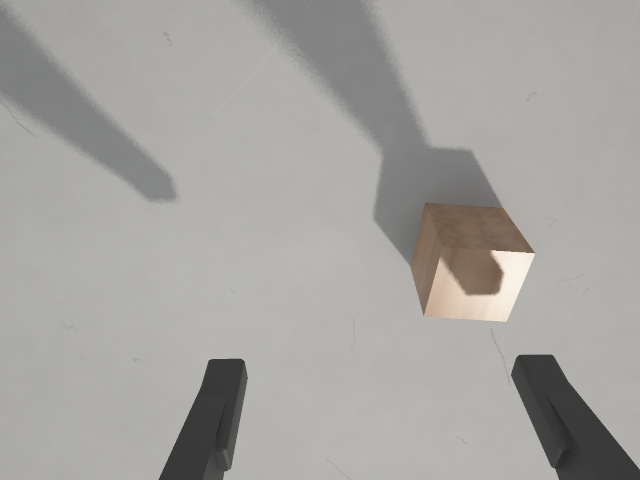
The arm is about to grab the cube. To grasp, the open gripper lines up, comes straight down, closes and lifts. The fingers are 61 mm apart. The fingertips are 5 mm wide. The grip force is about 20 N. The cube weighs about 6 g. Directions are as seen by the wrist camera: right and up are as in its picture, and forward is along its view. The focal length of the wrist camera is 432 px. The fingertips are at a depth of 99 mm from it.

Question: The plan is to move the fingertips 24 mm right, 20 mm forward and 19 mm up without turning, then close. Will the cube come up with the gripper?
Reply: Yes

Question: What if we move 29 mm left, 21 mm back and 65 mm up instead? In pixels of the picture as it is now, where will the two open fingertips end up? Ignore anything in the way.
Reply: (68, 46) and (400, 35)

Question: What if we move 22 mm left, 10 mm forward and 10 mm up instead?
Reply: (169, 317) and (408, 313)
